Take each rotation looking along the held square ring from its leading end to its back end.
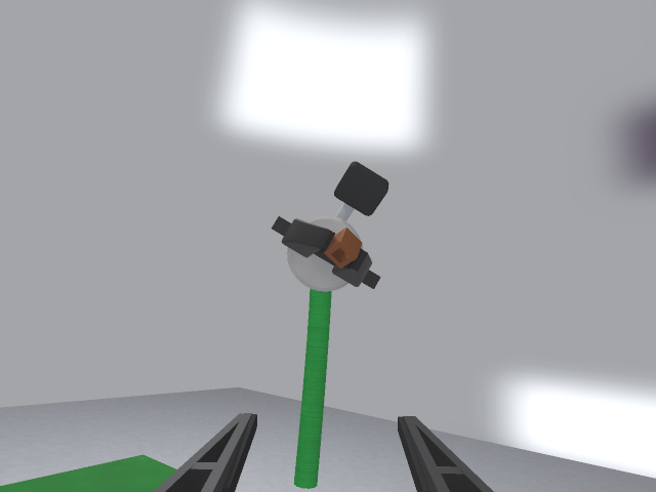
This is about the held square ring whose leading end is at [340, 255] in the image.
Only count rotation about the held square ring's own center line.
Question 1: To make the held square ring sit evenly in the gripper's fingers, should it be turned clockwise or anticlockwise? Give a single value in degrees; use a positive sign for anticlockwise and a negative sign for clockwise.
17

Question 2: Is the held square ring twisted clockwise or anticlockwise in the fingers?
clockwise
